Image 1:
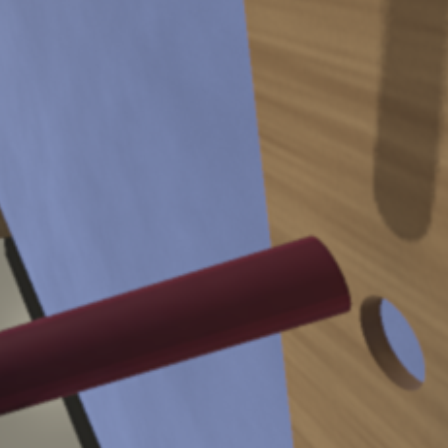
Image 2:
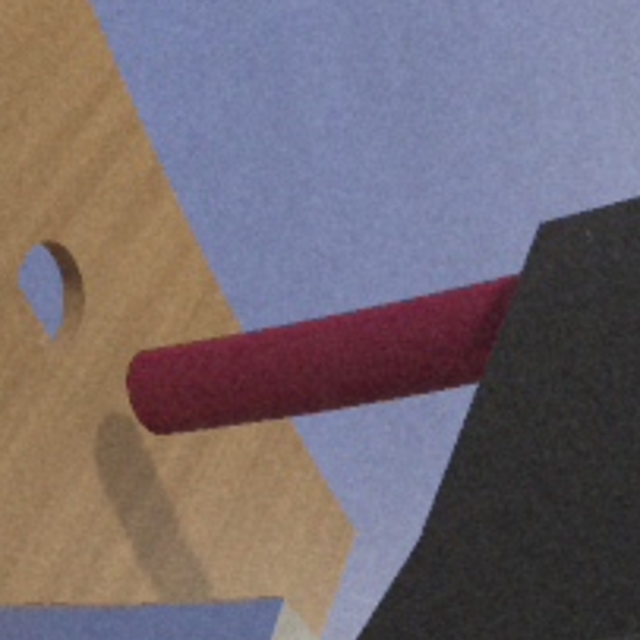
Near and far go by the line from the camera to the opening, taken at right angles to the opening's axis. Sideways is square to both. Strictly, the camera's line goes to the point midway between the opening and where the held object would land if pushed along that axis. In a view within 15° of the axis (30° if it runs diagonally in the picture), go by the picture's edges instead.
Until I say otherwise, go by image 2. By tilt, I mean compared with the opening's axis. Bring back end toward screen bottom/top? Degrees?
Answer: Toward screen bottom, 9.7°

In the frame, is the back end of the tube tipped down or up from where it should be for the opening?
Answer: up

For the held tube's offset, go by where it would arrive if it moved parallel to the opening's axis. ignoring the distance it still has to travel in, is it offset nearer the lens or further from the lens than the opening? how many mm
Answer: further from the lens, 6.3 mm

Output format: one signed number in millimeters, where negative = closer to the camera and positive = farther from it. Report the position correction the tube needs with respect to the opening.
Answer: -6.3

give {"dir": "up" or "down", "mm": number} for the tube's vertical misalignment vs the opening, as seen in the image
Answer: {"dir": "down", "mm": 8.4}

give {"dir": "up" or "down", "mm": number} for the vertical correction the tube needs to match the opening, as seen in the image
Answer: {"dir": "up", "mm": 8.4}
